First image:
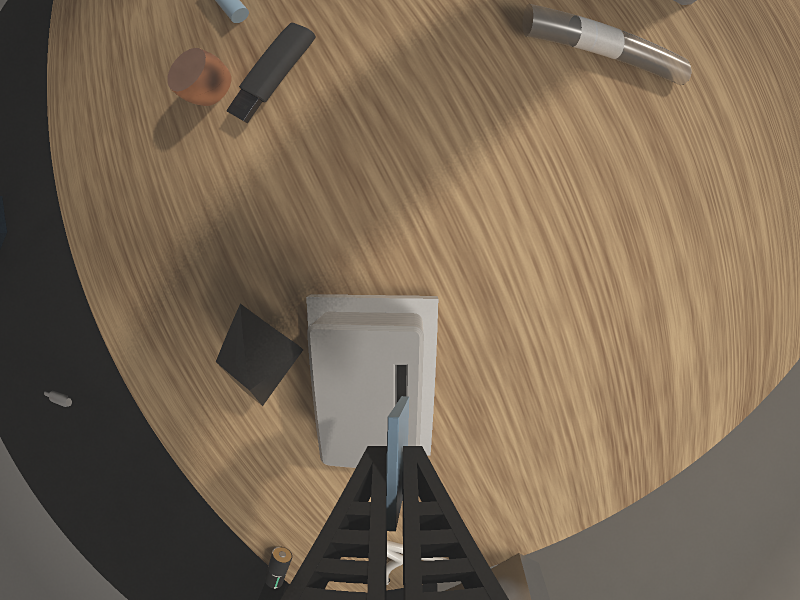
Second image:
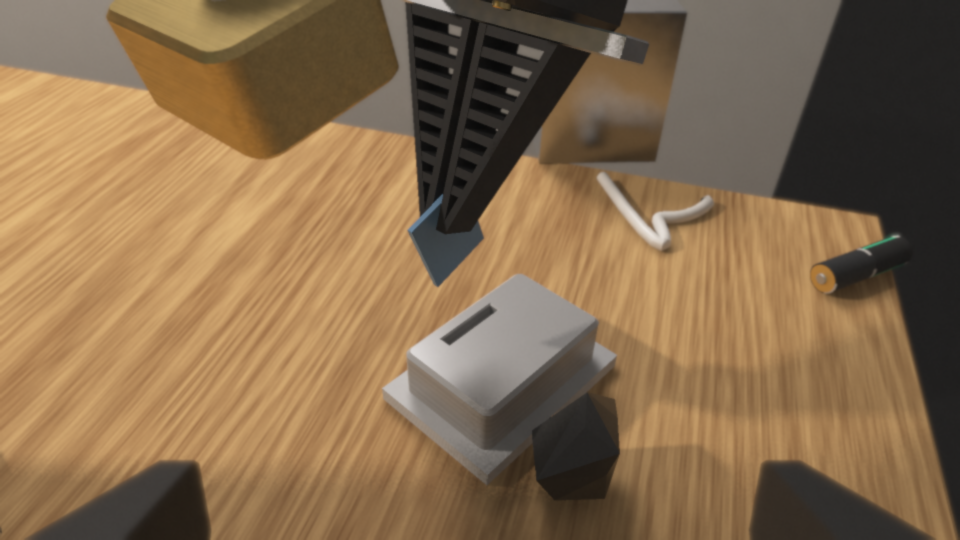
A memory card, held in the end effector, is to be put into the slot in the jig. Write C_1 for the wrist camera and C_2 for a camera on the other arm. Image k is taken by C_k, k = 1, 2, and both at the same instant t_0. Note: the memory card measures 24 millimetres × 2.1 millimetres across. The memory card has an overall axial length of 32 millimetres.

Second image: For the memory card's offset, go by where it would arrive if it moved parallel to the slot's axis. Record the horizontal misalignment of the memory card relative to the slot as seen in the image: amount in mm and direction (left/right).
4.2 mm left
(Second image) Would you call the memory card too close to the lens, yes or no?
Yes
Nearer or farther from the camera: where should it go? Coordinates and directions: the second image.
farther
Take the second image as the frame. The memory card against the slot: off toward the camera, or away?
toward the camera
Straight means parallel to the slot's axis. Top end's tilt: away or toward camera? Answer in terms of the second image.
toward
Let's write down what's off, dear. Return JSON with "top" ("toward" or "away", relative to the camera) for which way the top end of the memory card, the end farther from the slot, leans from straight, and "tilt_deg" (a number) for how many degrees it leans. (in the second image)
{"top": "toward", "tilt_deg": 17}
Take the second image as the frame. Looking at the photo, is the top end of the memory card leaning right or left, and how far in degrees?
Left, 13°
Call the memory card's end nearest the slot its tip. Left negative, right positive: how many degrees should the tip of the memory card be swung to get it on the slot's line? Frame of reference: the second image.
-13°
